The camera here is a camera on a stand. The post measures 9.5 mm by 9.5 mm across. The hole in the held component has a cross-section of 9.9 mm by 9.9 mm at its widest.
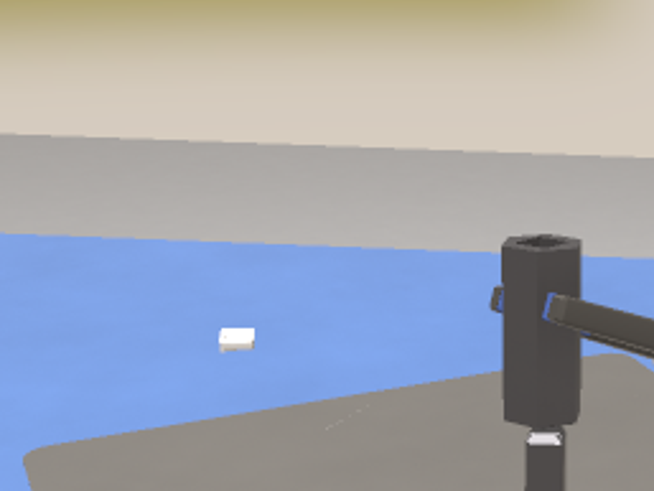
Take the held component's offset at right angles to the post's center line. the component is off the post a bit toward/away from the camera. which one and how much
away, 9.7 mm
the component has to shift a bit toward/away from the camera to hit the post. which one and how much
toward, 9.7 mm
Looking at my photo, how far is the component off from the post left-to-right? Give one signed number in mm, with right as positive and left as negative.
-1.0 mm
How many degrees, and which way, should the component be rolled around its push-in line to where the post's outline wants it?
31° counterclockwise.
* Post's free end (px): (546, 429)
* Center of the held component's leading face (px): (542, 415)
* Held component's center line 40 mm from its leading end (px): (542, 262)
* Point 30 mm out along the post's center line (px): (547, 313)
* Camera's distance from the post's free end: 34.5 cm
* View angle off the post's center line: 70 degrees
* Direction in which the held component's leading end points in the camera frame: [-0.02, 0.95, 0.32]
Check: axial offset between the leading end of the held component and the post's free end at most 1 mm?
Yes
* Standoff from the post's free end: 0.3 mm
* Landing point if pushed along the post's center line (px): (542, 416)
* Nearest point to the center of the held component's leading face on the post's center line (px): (546, 428)
